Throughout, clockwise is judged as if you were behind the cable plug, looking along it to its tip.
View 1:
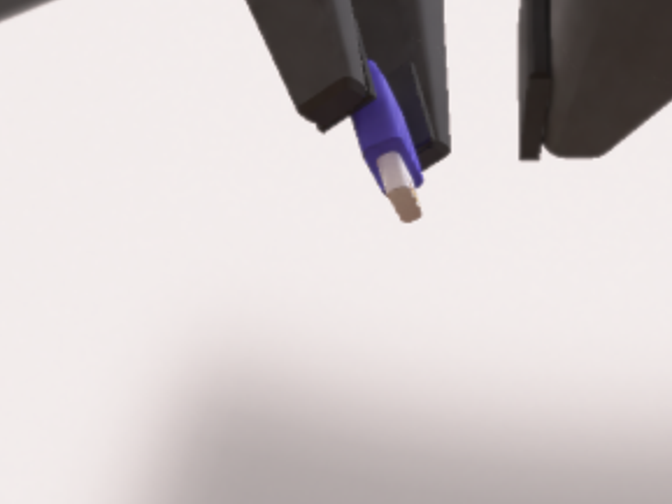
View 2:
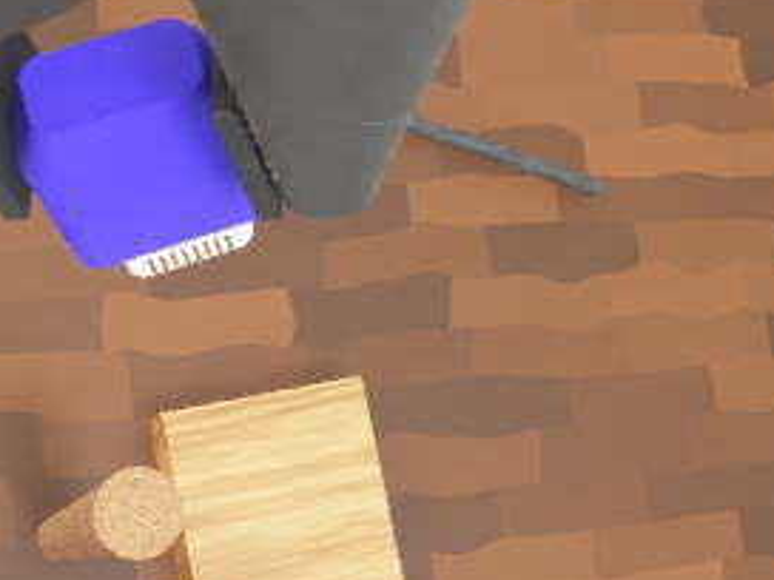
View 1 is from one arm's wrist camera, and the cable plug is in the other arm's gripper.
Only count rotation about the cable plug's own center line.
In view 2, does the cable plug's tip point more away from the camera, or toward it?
away
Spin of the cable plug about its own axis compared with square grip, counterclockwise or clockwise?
counterclockwise
